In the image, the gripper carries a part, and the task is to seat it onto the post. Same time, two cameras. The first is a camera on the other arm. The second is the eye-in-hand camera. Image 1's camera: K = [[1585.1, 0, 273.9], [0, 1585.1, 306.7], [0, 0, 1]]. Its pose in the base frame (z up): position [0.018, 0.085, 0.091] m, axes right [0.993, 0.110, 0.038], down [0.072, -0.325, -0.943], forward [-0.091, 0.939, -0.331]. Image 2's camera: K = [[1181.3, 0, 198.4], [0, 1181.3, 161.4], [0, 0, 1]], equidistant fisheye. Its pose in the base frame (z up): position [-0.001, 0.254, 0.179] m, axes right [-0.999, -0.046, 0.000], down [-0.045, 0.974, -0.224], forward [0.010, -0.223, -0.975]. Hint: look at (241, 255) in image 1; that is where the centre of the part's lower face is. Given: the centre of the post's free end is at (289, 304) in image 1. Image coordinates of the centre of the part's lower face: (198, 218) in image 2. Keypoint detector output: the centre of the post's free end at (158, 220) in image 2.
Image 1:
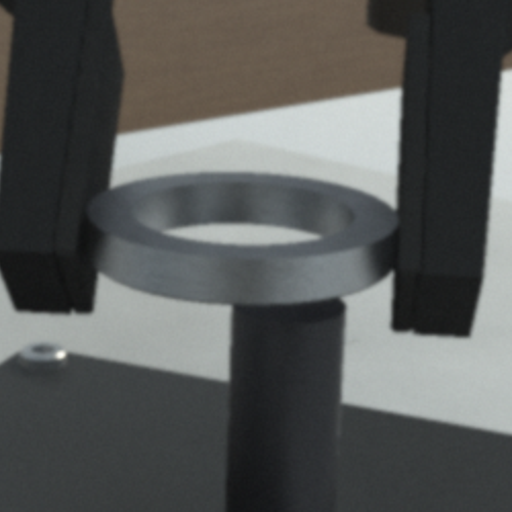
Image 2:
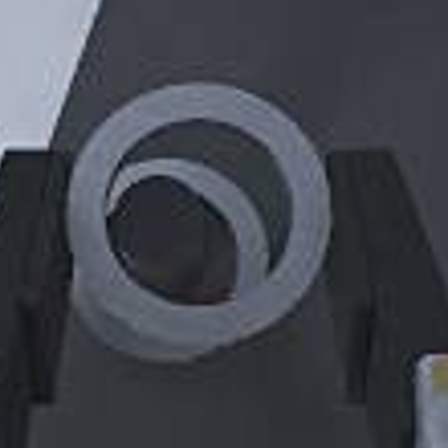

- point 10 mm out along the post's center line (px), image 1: (293, 204)
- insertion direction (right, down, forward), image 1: [-0.04, 0.94, 0.33]
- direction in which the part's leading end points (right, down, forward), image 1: [-0.04, 0.94, 0.33]
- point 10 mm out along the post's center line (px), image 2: (155, 205)
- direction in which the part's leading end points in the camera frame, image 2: [0.00, 0.22, 0.97]
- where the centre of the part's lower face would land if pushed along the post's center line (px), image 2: (198, 224)
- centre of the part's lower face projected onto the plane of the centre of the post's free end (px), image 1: (240, 299)

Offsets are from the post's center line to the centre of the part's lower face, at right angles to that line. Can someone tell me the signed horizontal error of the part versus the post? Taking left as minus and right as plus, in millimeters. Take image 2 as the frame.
+4.8 mm

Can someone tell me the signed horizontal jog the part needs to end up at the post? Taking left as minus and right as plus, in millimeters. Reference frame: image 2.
-4.8 mm

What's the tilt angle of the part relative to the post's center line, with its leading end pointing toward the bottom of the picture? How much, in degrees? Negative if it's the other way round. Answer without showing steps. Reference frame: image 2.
0.1

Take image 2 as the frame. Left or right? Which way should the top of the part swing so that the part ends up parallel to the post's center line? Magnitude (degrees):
left, 0.1 degrees
